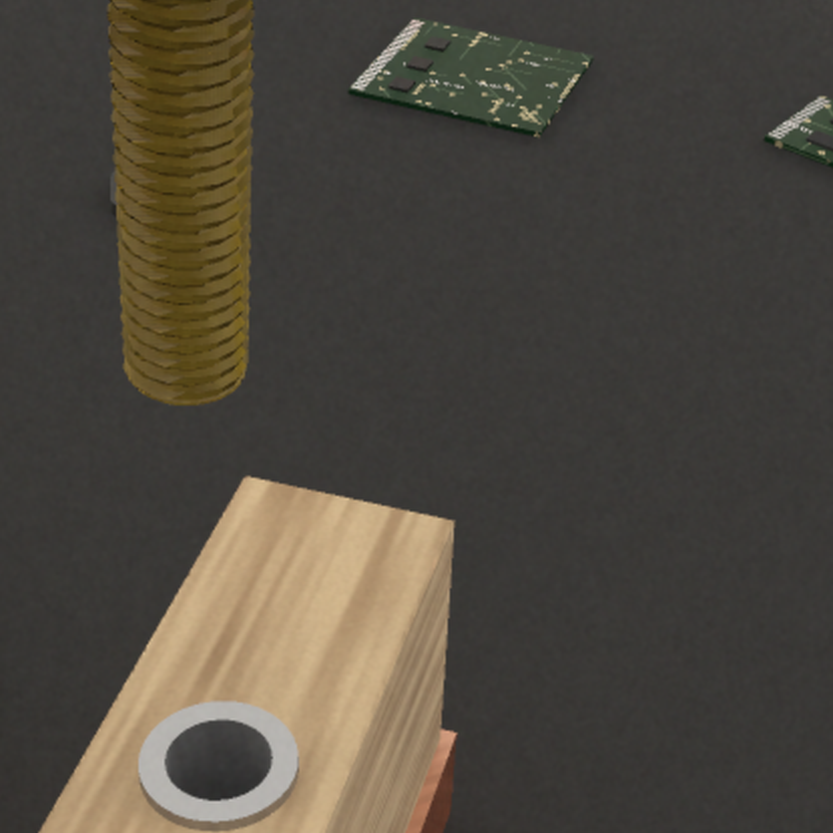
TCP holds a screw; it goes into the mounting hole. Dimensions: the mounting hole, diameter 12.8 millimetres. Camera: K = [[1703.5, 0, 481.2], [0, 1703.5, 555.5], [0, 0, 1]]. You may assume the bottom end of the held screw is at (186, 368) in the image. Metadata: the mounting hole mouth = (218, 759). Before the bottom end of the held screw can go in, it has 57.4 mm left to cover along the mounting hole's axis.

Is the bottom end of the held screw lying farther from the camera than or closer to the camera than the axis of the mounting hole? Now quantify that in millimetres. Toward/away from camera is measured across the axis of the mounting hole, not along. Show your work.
Lower end at (186, 368), mounting hole at (218, 759)
Gap along the axis ≈ 57.4 mm
Pushed straight in, it lands at (212, 758)
Its miss has a component of 0.8 px farther from the camera
Scale that way ≈ 6.33 px/mm
Offset = 0.8 / 6.33 = 0.1 mm
=> 0.1 mm farther
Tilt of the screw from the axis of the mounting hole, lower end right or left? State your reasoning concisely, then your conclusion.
Lower end at (186, 368)
30 mm back along its center line: (182, 98)
If it were straight, that would be at (166, 81)
The difference has a component of 14.3 px right
At about 11.96 px/mm, that's 14.3 / 11.96 = 1.2 mm
Its tail end leans asin(1.2 / 30) = 2° that way, so its lower end points left
=> Left
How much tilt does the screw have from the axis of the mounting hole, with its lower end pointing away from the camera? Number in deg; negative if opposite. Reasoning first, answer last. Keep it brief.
If it were straight, the screw would be seen about 54° from end-on
It's seen about 49° from end-on
Its tail end leans 54 - 49 = 5° closer to the camera, so its lower end points farther from the camera
=> 5
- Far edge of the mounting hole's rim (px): (216, 720)
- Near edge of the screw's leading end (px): (188, 408)
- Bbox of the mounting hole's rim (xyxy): [164, 719, 272, 800]
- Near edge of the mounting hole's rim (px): (221, 800)
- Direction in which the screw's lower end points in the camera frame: [-0.11, 0.68, 0.72]
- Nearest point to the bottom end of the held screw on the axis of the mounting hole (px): (193, 368)
